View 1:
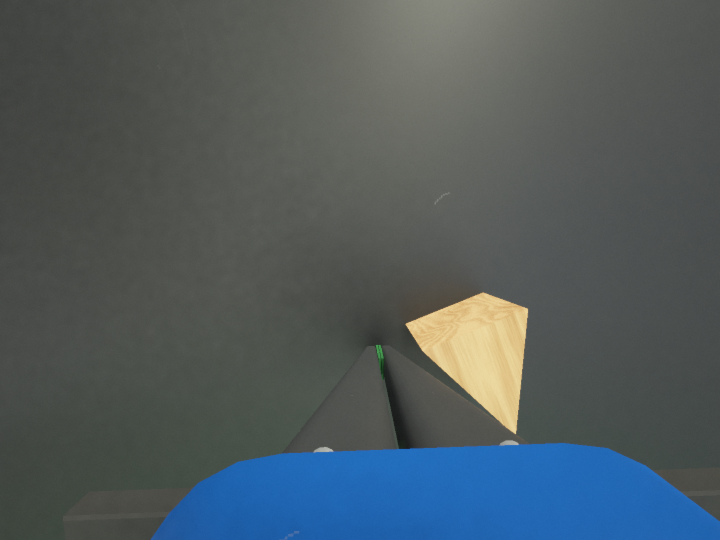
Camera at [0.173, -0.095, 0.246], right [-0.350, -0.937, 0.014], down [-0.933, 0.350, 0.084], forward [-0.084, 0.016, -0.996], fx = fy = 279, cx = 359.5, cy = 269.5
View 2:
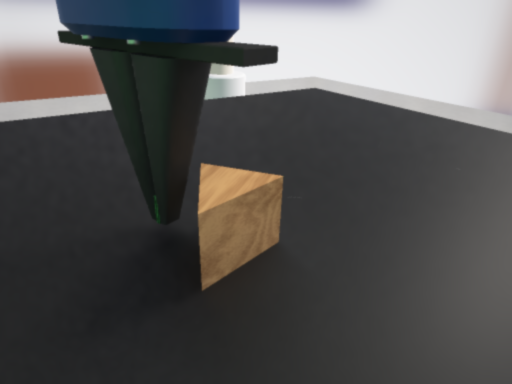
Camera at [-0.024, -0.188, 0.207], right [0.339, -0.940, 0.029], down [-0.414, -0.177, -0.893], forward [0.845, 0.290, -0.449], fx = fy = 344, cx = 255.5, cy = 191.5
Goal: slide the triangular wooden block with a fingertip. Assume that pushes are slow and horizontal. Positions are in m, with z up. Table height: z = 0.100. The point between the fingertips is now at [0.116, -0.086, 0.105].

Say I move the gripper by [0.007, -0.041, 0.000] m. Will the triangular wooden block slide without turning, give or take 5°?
No
